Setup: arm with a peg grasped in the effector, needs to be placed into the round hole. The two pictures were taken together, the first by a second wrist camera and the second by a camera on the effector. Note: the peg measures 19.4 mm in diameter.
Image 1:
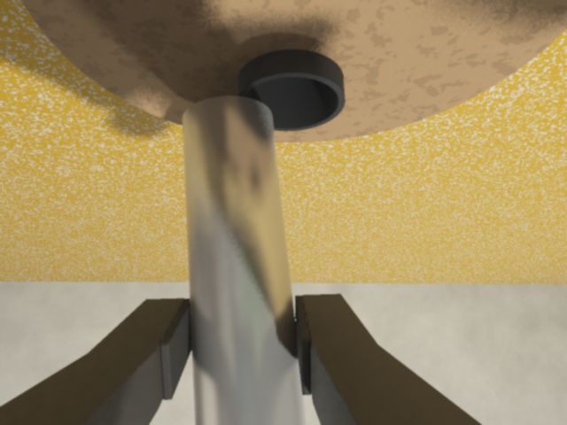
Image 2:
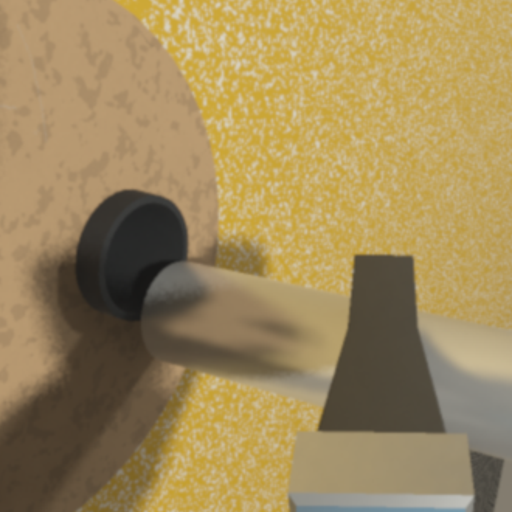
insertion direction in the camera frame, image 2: [-0.89, -0.26, 0.37]
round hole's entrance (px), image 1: (290, 105)
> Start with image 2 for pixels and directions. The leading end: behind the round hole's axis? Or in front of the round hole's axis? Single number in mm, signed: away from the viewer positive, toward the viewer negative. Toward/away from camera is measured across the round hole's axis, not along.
12.1
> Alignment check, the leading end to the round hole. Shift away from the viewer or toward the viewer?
toward
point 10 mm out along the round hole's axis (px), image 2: (192, 272)
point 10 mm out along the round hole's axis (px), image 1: (292, 149)
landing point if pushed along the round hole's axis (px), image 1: (228, 117)
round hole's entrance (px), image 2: (147, 259)
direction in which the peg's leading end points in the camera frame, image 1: [-0.11, -0.95, 0.30]
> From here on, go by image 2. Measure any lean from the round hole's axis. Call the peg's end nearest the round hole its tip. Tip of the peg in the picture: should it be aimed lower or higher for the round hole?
higher
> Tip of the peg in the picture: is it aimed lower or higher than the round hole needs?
lower
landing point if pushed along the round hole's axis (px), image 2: (174, 310)
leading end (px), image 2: (177, 312)
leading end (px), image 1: (227, 120)
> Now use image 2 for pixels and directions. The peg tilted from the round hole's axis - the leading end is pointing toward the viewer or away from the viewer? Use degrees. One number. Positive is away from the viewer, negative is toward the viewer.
3
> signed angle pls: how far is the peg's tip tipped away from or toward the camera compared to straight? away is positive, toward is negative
+3°
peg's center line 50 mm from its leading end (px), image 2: (420, 372)
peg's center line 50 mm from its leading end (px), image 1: (246, 363)
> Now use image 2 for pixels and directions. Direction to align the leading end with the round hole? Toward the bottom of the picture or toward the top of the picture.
up
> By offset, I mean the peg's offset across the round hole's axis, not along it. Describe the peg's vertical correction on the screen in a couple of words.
Move it up
